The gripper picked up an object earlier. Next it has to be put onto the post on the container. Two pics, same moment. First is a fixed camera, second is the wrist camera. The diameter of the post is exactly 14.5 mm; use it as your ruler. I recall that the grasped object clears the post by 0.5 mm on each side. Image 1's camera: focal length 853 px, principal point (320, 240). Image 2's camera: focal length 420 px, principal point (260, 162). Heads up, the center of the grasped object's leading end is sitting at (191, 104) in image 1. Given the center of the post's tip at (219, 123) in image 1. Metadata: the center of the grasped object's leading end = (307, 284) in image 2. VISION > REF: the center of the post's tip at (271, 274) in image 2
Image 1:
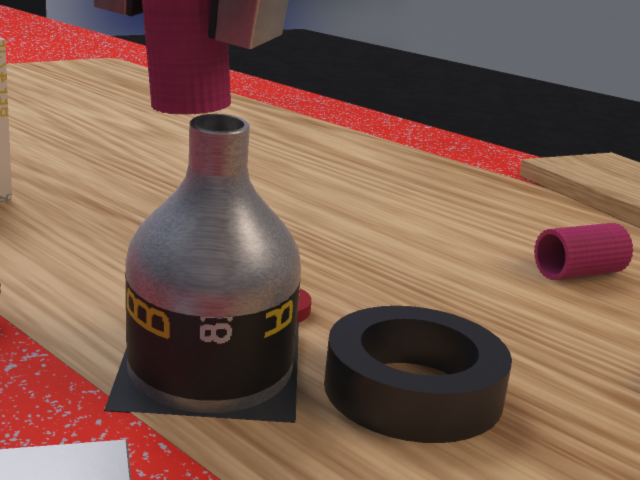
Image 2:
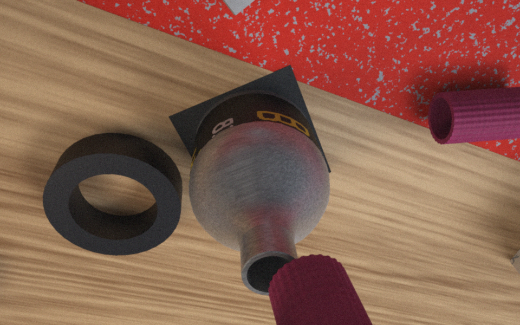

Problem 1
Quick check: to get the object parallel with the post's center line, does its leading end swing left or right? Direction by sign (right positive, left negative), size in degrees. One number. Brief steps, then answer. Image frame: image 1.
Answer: Leading end at (191, 104)
20 mm back along its center line: (185, 21)
If it were straight, that would be at (193, 22)
The difference has a component of 7.7 px left
At about 4.32 px/mm, that's 7.7 / 4.32 = 1.8 mm
Its rear end leans asin(1.8 / 20) = 5° that way, so its leading end points right
So: -5
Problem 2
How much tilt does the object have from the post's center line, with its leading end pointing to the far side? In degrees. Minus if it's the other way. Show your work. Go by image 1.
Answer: If it were straight, the object would be seen about 72° from end-on
It's seen about 76° from end-on
Its rear end leans 76 - 72 = 4° to the far side, so its leading end points to the near side
So: -4
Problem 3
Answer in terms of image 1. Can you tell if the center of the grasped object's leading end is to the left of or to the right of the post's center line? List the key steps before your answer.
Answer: Leading end at (191, 104), post at (219, 123)
Gap along the axis ≈ 2.5 mm
Pushed straight on, it lands at (191, 114)
Its miss has a component of 28.7 px left
Scale that way ≈ 4.14 px/mm
Offset = 28.7 / 4.14 = 6.9 mm
So: Left
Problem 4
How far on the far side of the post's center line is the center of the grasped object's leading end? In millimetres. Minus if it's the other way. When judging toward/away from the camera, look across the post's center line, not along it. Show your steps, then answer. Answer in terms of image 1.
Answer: Image 1: leading end at (191, 104), post at (219, 123)
Image 2: leading end at (307, 284), post at (271, 274)
Let g be the gap along the axis, d the offset away from image 1's camera, and s the offset to the right in image 1
s ≈ -6.9 mm
In image 1 it looks 4.1 mm out along the axis: 0.95 g + 0.33 d + 0.01 s = 4.1
In image 2 it looks 3.4 mm out along the axis: 0.7 g + 0.66 d + 0.27 s = 3.4
Solving: g = 2.6 mm, d = 5.3 mm
So: 5.3
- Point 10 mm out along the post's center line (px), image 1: (221, 82)
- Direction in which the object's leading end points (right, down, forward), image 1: [0.01, 0.92, 0.39]
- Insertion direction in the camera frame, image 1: [-0.09, 0.89, 0.44]
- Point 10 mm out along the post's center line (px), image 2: (275, 307)
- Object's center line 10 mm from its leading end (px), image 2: (320, 318)
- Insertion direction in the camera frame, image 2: [-0.07, -0.48, 0.87]
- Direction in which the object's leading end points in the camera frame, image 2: [-0.18, -0.50, 0.85]
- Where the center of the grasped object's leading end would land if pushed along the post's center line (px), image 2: (305, 277)
